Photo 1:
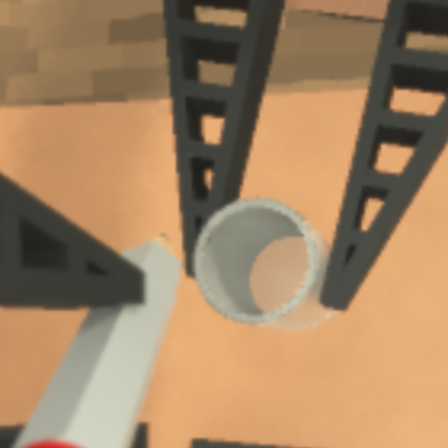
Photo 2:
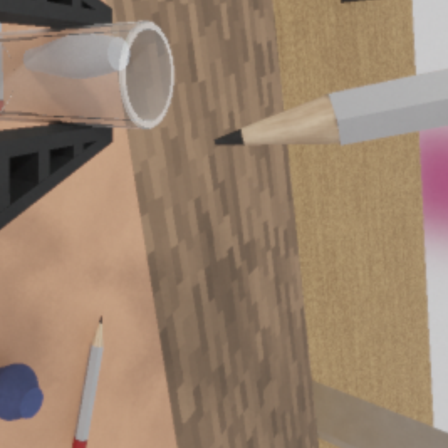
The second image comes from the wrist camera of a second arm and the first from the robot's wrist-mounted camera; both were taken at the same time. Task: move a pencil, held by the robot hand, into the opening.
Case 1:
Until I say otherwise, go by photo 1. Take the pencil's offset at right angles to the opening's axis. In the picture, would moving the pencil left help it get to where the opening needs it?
No

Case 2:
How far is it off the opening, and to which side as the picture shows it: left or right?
11.5 mm to the left

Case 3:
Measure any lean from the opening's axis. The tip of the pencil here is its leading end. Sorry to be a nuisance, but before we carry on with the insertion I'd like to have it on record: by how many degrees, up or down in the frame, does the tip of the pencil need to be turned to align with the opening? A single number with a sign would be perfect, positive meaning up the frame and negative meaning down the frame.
-21°

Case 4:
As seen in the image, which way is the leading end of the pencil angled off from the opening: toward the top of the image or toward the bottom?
top

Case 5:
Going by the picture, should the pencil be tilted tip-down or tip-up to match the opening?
tip-down

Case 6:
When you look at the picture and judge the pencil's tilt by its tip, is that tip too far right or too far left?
The tip is too far left.

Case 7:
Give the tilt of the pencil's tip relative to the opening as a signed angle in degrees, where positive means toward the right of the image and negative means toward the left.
-8°

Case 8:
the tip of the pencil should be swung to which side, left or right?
right

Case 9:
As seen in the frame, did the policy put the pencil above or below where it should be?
Above

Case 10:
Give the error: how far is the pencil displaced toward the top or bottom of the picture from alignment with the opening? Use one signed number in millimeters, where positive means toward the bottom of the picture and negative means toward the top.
-2.7 mm
